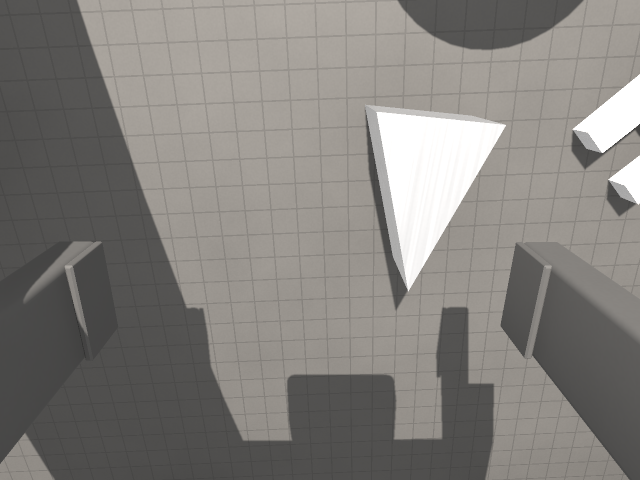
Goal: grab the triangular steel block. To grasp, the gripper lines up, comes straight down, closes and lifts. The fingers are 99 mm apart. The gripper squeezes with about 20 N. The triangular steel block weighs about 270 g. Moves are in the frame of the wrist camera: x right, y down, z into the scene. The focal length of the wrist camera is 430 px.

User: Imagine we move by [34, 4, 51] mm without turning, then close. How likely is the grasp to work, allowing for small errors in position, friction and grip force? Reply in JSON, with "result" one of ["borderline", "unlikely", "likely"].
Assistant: {"result": "likely"}

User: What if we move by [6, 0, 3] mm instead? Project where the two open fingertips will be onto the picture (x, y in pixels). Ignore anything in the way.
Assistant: [139, 284] and [523, 283]

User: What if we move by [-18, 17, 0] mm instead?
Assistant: [38, 354] and [435, 353]

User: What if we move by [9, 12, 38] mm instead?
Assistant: [192, 310] and [484, 309]

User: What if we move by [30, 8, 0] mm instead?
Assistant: [233, 317] and [626, 316]

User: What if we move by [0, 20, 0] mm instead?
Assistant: [111, 366] and [507, 364]

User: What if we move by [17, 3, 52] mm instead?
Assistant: [227, 278] and [493, 278]
